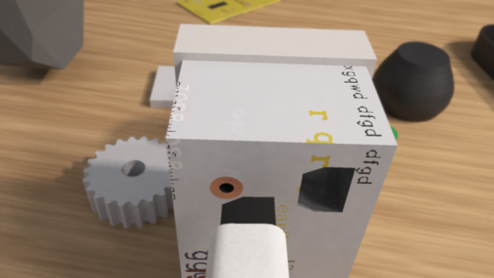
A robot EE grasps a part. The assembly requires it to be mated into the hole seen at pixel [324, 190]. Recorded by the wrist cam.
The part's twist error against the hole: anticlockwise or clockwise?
The twist error is anticlockwise.
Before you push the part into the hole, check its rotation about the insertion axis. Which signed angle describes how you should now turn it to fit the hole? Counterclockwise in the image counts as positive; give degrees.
-2.3°
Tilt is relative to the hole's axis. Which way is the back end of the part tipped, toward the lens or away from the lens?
Toward the lens
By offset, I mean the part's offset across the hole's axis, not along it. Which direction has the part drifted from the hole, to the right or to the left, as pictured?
It has drifted to the left.
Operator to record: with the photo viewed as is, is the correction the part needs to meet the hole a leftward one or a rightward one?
Rightward
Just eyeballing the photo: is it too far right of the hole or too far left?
It's too far left.
